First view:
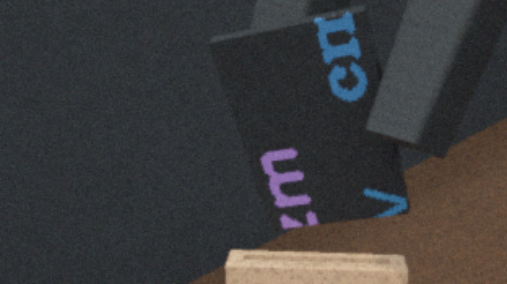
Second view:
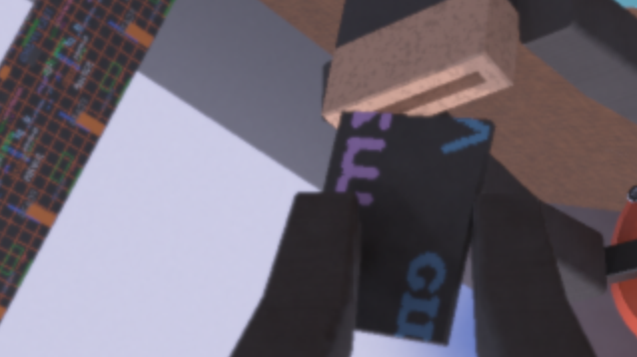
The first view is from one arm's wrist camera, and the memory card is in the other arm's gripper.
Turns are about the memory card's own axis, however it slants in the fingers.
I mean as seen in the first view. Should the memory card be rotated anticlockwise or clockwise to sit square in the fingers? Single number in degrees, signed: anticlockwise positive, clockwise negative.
-25

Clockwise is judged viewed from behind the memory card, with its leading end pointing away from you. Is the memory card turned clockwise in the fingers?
No

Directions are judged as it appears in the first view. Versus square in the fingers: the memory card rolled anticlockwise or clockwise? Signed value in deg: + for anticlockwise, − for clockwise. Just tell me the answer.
25
